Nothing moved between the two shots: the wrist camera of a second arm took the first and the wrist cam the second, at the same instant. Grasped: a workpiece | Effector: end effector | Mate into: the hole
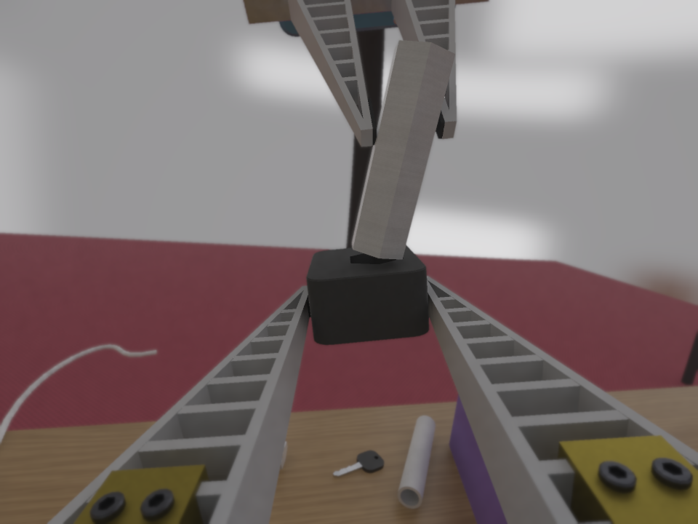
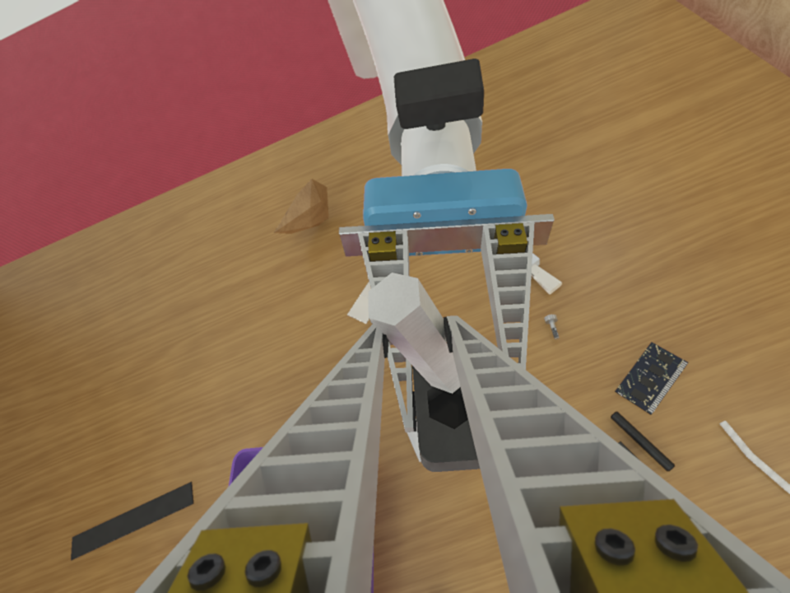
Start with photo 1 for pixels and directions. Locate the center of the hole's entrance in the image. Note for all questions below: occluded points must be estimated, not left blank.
(375,257)
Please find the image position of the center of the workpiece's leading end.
(376,251)
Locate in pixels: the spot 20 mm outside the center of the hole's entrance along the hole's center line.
(372,209)
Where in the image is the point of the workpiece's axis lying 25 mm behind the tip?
(391,185)
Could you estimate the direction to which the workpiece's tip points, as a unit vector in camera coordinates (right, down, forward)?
[-0.21, 0.94, 0.26]
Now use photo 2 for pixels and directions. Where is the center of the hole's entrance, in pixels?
(451,402)
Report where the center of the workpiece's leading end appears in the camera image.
(449,371)
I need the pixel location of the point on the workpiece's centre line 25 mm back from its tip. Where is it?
(433,350)
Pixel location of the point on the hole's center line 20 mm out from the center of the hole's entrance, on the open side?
(452,388)
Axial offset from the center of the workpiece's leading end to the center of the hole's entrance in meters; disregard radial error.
0.0055 m
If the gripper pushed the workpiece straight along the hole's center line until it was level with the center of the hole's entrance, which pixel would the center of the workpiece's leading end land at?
(449,375)
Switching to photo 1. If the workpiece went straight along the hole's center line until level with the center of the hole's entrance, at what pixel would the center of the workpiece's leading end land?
(377,265)
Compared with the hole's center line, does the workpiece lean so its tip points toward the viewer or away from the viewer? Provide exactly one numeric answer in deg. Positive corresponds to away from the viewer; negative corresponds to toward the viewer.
1
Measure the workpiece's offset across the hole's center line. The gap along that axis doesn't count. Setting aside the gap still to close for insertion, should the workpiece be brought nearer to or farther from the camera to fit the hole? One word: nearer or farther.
farther
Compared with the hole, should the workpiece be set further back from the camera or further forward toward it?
Further back
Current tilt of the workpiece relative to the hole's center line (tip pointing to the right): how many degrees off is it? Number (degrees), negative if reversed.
-17
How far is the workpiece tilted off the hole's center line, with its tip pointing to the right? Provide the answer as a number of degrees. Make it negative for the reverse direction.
-17
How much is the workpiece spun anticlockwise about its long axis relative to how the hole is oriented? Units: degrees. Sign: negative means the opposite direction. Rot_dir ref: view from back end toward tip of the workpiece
0
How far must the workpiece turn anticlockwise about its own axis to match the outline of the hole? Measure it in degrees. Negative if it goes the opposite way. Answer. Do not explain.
0
